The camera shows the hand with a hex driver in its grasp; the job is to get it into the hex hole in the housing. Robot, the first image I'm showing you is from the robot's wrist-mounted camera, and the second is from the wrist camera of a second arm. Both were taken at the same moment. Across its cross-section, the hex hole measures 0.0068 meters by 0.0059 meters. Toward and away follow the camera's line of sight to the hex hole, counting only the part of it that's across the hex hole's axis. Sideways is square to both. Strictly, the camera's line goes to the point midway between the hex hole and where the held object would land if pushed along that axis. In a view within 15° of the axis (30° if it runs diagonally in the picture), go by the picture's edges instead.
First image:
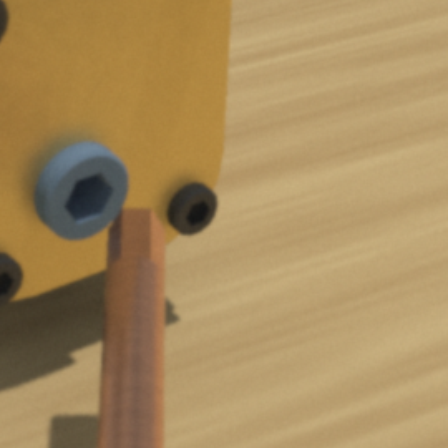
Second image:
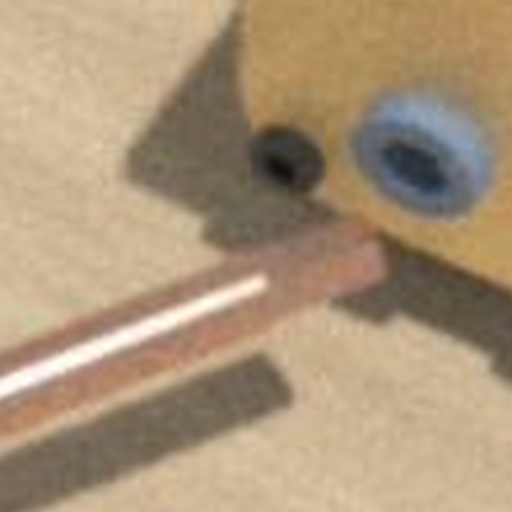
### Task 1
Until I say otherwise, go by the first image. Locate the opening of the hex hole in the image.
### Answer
(89, 198)

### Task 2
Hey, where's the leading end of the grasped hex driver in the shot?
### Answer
(136, 226)

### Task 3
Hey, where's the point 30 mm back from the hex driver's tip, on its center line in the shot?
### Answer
(131, 404)

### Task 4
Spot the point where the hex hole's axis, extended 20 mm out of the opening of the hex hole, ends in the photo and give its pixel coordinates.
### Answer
(186, 283)

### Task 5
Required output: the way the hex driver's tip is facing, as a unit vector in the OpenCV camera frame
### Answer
[0.03, -0.69, 0.73]

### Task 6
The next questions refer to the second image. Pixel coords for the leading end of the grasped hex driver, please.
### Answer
(369, 244)

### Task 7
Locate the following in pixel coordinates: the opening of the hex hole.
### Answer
(411, 170)

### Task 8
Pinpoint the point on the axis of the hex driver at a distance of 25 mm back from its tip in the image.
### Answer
(77, 363)

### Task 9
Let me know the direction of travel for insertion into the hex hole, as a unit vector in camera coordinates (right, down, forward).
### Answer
[0.54, -0.67, 0.51]

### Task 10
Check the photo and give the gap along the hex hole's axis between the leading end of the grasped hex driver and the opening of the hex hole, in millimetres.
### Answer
9.0 mm

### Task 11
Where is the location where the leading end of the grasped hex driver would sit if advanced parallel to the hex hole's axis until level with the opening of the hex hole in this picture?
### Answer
(420, 167)

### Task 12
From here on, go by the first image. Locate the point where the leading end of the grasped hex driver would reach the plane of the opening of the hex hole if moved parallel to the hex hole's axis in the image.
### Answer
(94, 190)

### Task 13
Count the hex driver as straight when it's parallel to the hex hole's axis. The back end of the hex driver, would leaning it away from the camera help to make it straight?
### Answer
Yes

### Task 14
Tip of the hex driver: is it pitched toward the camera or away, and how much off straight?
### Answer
Away, 22°

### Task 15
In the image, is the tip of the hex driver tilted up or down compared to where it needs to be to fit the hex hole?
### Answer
up

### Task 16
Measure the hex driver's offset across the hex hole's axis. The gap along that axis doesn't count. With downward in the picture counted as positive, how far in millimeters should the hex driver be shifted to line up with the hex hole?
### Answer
+1.1 mm

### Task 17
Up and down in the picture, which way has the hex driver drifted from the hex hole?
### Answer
Up

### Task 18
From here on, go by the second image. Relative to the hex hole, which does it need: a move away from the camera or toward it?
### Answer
away

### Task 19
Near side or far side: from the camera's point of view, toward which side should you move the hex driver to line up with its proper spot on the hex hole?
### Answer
Far side
